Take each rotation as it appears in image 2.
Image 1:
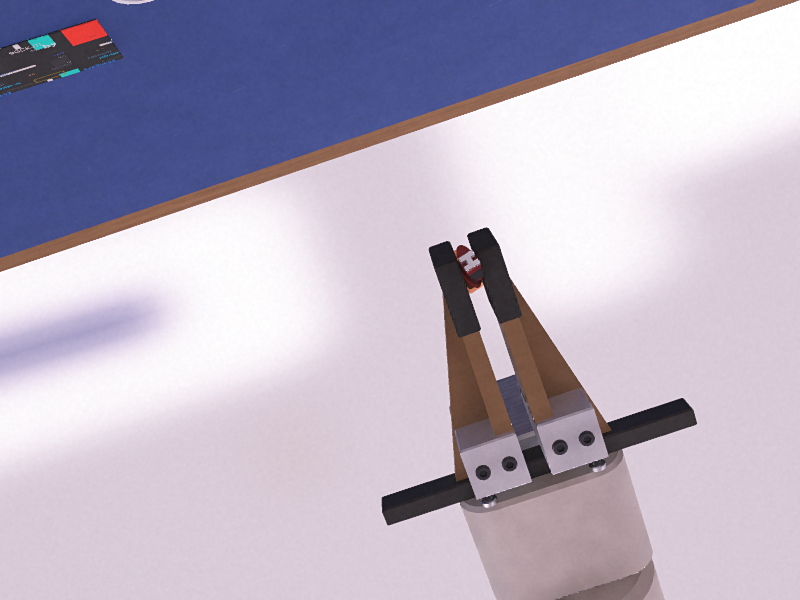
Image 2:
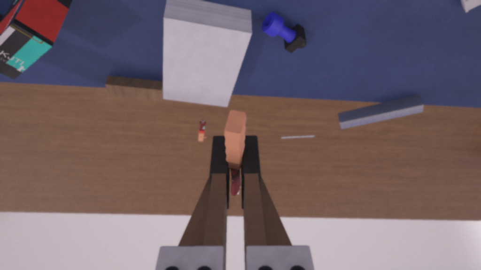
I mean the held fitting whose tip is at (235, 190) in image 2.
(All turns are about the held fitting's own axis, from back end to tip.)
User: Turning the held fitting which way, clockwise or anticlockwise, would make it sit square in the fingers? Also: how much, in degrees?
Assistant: anticlockwise, 13°
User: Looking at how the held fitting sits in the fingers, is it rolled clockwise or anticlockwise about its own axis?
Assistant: clockwise
